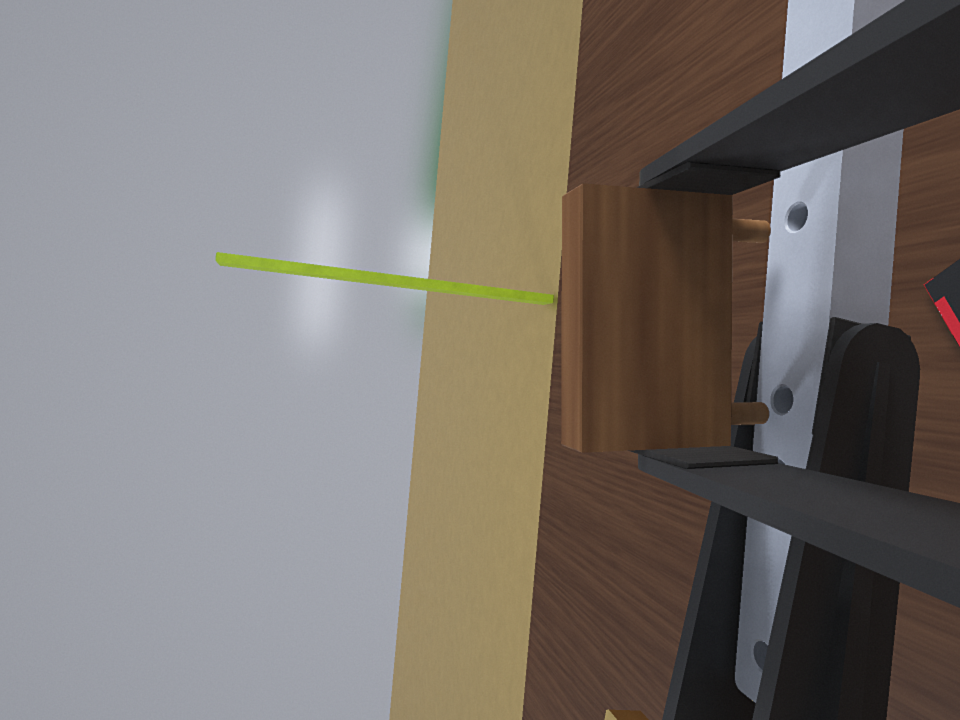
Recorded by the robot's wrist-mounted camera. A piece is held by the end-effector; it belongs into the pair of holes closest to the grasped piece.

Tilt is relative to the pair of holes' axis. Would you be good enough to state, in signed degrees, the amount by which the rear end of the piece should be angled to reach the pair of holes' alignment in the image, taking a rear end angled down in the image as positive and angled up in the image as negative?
-5°

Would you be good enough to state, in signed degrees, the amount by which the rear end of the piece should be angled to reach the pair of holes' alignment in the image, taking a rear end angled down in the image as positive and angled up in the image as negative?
-5°

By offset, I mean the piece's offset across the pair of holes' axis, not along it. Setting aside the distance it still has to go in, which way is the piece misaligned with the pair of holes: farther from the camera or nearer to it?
Farther

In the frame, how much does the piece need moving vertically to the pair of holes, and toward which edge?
4.0 mm, toward the top edge
